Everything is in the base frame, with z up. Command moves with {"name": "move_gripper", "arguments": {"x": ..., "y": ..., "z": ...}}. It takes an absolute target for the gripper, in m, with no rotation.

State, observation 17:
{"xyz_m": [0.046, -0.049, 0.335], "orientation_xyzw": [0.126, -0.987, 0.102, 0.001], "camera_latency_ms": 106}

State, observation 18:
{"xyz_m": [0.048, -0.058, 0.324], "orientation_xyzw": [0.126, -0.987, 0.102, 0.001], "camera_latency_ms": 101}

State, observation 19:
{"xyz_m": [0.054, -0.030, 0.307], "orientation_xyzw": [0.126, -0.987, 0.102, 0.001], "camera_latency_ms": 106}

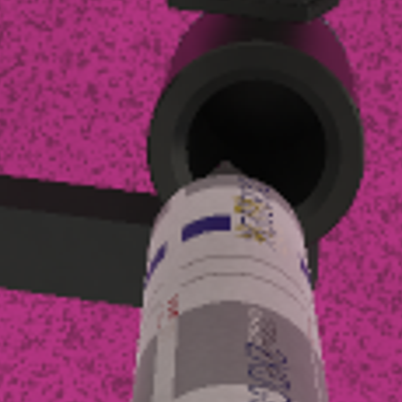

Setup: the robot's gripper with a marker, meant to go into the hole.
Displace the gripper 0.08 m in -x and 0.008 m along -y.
{"name": "move_gripper", "arguments": {"x": -0.026, "y": -0.038, "z": 0.307}}
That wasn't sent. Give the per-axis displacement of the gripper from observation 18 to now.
[0.006, 0.028, -0.017]
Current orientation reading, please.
[0.126, -0.987, 0.102, 0.001]
